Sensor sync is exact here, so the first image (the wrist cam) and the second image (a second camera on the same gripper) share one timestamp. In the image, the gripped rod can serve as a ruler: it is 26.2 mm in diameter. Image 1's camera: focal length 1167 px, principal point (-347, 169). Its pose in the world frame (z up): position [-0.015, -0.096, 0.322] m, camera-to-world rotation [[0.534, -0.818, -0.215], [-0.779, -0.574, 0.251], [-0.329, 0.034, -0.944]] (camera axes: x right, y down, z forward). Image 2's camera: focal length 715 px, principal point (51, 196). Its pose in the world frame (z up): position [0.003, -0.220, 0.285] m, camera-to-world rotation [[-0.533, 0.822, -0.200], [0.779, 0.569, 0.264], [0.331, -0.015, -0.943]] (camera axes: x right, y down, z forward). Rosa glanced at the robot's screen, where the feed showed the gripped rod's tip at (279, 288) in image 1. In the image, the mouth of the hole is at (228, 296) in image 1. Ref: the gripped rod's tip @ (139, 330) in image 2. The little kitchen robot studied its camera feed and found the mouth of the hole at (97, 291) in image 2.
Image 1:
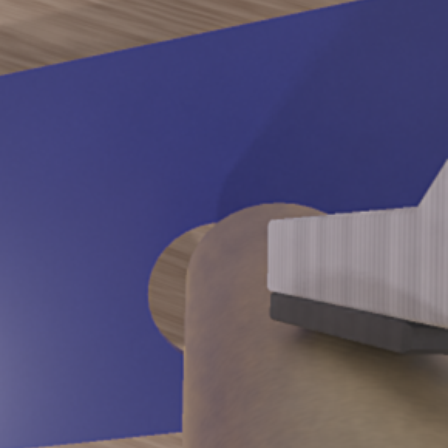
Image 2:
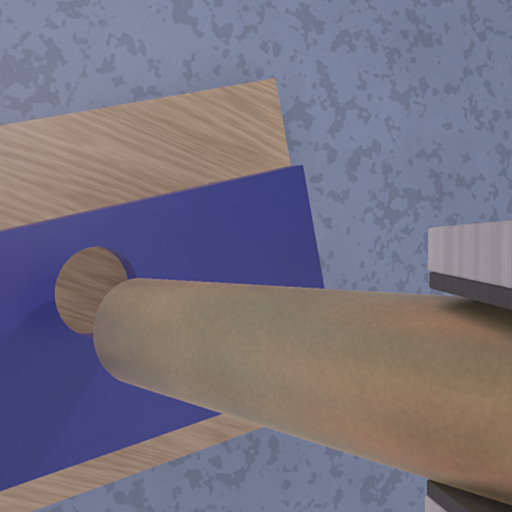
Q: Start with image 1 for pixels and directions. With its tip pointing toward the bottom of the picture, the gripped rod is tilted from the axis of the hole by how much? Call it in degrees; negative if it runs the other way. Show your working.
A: Tip at (279, 288)
50 mm back along its center line: (309, 367)
If it were straight, that would be at (358, 345)
The difference has a component of 25.7 px toward the bottom of the picture
At about 8.74 px/mm, that's 25.7 / 8.74 = 2.9 mm
Its rear end leans asin(2.9 / 50) = 3° that way, so its tip points toward the top of the picture
So: -3
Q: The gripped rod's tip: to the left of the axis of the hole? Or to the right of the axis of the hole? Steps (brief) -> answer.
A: Tip at (279, 288), hole at (228, 296)
Gap along the axis ≈ 33.5 mm
Pushed straight in, it lands at (246, 264)
Its miss has a component of 17.9 px to the right
Scale that way ≈ 6.14 px/mm
Offset = 17.9 / 6.14 = 2.9 mm
So: right
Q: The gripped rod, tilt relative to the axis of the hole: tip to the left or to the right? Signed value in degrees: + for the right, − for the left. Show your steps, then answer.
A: Tip at (279, 288)
50 mm back along its center line: (309, 367)
If it were straight, that would be at (358, 345)
The difference has a component of 47.4 px to the left
At about 10.01 px/mm, that's 47.4 / 10.01 = 4.7 mm
Its rear end leans asin(4.7 / 50) = 5° that way, so its tip points to the right
So: +5
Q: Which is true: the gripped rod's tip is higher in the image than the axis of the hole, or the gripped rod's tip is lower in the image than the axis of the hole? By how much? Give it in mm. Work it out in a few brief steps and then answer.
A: Tip at (279, 288), hole at (228, 296)
Gap along the axis ≈ 33.5 mm
Pushed straight in, it lands at (246, 264)
Its miss has a component of 32.7 px toward the top of the picture
Scale that way ≈ 5.51 px/mm
Offset = 32.7 / 5.51 = 5.9 mm
So: 5.9 mm higher
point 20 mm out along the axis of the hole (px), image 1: (244, 312)
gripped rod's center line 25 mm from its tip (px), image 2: (199, 341)
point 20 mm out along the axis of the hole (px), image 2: (126, 300)
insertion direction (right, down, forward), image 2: [-0.33, 0.01, 0.94]
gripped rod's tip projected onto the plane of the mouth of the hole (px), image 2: (88, 312)
